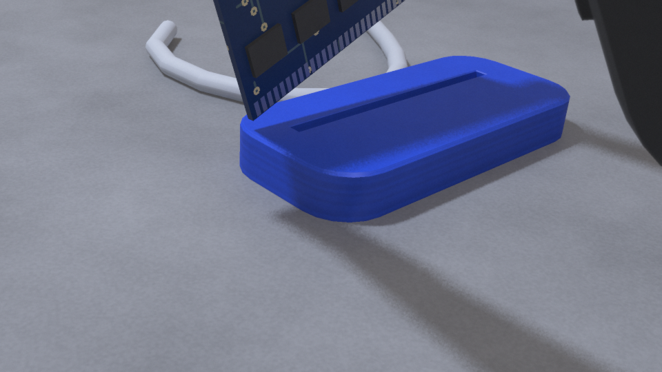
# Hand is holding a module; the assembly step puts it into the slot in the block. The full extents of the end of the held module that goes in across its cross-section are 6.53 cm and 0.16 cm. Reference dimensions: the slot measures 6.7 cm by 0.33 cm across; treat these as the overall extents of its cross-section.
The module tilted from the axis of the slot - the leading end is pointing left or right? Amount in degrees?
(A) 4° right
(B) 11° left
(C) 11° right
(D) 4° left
C
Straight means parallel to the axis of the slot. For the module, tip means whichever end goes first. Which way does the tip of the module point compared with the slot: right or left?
Right
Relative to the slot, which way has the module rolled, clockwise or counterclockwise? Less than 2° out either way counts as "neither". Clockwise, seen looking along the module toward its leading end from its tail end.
counterclockwise
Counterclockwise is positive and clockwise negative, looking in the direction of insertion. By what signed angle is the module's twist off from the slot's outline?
+5°
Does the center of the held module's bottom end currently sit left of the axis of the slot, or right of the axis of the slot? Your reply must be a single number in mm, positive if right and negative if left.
-13.2
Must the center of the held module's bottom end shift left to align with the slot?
no
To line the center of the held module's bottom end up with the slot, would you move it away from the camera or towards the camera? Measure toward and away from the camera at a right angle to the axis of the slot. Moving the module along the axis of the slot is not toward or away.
away
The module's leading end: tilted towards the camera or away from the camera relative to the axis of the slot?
away
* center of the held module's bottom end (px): (347, 44)
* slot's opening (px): (397, 97)
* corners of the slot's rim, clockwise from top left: (289, 126), (476, 70), (485, 73), (299, 131)
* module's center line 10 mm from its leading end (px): (340, 7)
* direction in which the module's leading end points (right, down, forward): [0.16, 0.71, 0.68]
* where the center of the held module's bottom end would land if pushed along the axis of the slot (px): (343, 97)
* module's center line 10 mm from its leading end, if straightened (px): (350, 2)
